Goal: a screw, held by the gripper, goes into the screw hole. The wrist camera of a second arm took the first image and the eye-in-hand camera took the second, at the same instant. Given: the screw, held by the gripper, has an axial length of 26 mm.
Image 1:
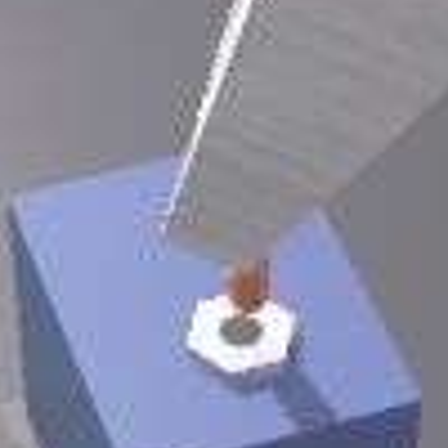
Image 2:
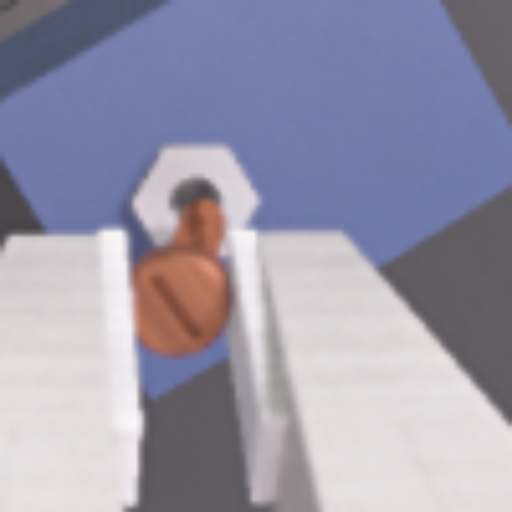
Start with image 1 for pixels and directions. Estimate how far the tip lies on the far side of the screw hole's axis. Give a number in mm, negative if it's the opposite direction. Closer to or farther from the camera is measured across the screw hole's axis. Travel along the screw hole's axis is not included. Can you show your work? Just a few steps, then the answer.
Image 1: tip at [248, 297], screw hole at [241, 330]
Image 2: tip at [203, 222], screw hole at [195, 202]
Let g be the gap along the axis, d the offset away from image 1's camera, and s the offset to the right in image 1
s ≈ 0.6 mm
In image 1 it looks 3.1 mm out along the axis: 0.67 g + 0.74 d = 3.1
In image 2 it looks -0.1 mm across the axis (right is positive): 0.97 d - 0.24 s = -0.1
Solving: g = 4.6 mm, d = 0.0 mm
Answer: 0.0
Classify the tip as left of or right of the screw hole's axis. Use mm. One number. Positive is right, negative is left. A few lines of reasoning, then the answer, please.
Tip at [248, 297], screw hole at [241, 330]
Gap along the axis ≈ 4.6 mm
Pushed straight in, it lands at [247, 330]
Its miss has a component of 6.7 px right
Scale that way ≈ 10.48 px/mm
Offset = 6.7 / 10.48 = 0.6 mm
Answer: 0.6
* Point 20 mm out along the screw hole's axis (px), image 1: [244, 179]
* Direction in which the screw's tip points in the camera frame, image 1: [0.03, 0.45, 0.89]
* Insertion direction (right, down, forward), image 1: [-0.02, 0.60, 0.80]
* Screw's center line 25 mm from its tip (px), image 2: [176, 303]
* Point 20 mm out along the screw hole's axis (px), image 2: [222, 263]
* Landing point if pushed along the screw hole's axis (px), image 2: [197, 209]
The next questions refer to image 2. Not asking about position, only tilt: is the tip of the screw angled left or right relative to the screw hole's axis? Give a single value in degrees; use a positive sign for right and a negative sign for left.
10
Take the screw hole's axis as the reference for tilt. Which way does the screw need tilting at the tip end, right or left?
Left
